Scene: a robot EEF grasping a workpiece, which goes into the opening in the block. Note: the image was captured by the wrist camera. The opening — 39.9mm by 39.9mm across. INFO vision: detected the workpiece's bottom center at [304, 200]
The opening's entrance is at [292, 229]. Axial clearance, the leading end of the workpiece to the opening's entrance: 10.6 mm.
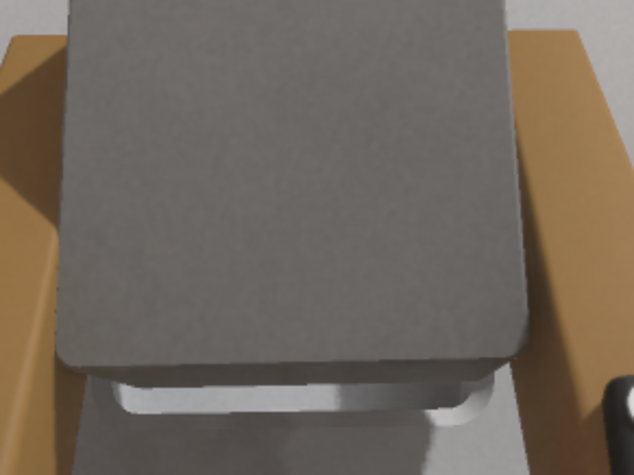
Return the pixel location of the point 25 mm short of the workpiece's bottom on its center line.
[289, 142]

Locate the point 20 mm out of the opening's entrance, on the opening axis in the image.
[290, 173]

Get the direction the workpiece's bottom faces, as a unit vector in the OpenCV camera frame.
[0.04, 0.31, 0.95]

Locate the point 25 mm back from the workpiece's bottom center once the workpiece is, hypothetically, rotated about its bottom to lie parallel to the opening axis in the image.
[304, 115]

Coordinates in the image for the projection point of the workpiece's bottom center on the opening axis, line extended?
[291, 201]

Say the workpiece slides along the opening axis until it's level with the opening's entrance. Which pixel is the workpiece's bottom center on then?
[304, 227]

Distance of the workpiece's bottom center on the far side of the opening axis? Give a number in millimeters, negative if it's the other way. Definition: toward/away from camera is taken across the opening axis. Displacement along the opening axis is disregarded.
0.1

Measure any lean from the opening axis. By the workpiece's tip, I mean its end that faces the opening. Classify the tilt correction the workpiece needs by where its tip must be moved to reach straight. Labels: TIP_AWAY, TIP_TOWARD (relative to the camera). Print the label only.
TIP_TOWARD

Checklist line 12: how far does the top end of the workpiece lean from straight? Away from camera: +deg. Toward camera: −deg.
-6°

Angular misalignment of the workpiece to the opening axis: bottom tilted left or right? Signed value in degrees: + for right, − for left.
3

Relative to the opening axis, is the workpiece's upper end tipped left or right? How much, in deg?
left, 3°

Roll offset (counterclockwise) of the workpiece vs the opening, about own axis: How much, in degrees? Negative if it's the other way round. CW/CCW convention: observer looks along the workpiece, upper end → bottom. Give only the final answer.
0
